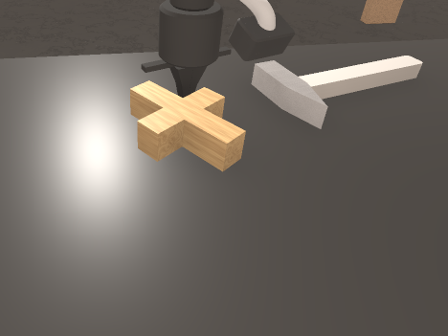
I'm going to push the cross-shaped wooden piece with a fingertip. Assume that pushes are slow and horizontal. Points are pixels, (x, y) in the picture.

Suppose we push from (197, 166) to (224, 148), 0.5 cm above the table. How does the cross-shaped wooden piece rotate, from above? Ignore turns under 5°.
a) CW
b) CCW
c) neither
b
